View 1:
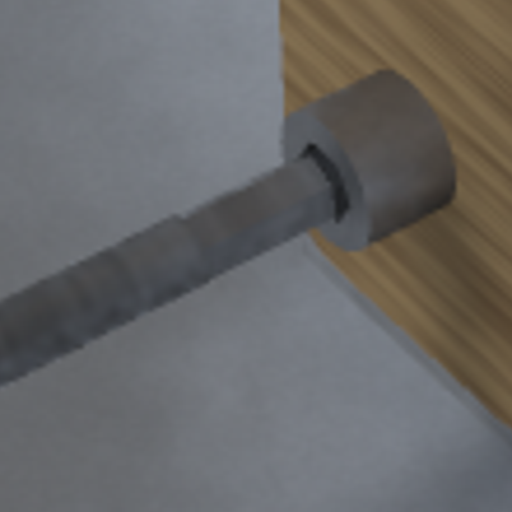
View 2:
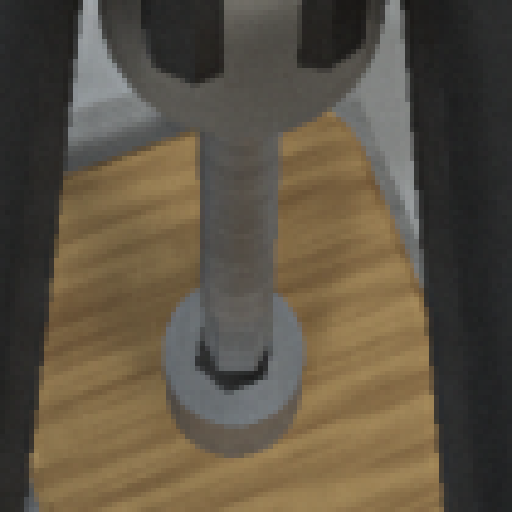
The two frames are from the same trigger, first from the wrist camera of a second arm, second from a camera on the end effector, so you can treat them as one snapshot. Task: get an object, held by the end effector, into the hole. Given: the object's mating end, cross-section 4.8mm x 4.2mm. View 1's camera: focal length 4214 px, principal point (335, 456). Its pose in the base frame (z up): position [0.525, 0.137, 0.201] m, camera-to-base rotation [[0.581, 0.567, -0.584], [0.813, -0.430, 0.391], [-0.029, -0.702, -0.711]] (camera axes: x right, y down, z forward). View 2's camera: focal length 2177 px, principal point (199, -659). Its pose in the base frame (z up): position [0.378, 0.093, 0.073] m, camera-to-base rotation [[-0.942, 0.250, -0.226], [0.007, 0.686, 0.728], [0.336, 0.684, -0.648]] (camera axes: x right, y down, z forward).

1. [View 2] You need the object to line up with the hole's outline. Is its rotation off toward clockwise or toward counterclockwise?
It's off toward clockwise.
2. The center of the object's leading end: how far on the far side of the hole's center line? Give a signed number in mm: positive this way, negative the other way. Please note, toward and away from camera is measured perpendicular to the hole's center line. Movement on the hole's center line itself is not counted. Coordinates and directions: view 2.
0.6
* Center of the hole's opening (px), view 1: (324, 182)
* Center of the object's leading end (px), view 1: (319, 185)
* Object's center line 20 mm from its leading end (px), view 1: (54, 317)
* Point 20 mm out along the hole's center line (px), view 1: (59, 313)
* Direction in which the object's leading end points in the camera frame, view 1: [0.81, -0.43, 0.39]
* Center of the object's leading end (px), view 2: (236, 340)
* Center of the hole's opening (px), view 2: (233, 350)
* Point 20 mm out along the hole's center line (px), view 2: (235, 237)
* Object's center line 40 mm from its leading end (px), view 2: (240, 86)
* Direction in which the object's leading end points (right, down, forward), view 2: [0.01, 0.69, 0.73]
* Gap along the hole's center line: 0.2 mm
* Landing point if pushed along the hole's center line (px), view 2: (236, 341)
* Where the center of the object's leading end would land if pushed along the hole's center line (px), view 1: (321, 184)
